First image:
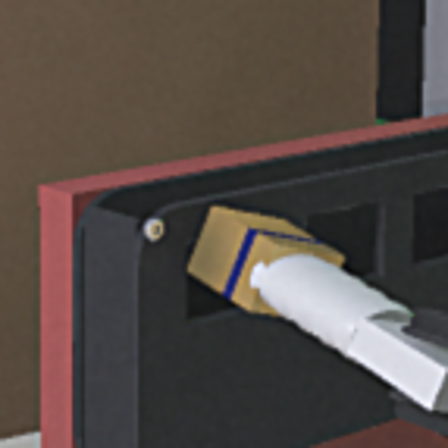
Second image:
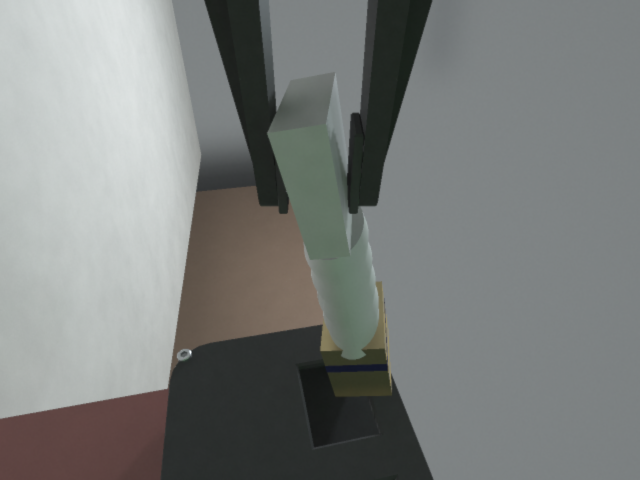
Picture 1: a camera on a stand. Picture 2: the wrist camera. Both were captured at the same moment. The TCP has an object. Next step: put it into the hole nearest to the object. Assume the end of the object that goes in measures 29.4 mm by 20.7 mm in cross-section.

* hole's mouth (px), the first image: (230, 273)
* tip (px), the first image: (233, 243)
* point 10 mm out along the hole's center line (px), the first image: (252, 280)
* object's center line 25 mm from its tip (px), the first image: (286, 276)
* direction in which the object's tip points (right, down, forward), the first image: [-0.71, -0.35, 0.62]
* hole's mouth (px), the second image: (336, 396)
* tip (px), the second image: (363, 363)
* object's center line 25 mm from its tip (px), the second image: (355, 323)
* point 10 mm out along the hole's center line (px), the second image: (337, 382)
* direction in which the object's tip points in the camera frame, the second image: [0.20, 0.75, 0.63]
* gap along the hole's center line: 8.7 mm
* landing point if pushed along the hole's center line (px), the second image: (362, 375)
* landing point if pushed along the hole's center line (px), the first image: (213, 237)
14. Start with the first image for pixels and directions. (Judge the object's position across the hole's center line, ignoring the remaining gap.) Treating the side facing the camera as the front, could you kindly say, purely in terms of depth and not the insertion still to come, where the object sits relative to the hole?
In front of it
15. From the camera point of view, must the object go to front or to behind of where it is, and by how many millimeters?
To behind, 11.1 mm
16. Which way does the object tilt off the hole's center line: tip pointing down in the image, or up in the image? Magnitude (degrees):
12° up
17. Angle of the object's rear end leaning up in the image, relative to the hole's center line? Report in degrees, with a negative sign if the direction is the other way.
-12
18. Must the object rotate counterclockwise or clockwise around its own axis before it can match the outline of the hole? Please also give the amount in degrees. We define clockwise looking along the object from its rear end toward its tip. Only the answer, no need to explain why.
17° counterclockwise
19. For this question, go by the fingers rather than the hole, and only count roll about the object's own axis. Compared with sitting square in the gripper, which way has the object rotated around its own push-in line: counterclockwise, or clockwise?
It has rotated clockwise, by 5 degrees.
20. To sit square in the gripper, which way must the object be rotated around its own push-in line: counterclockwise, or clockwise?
It must be rotated counterclockwise, by 5 degrees.
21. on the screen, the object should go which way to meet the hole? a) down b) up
a
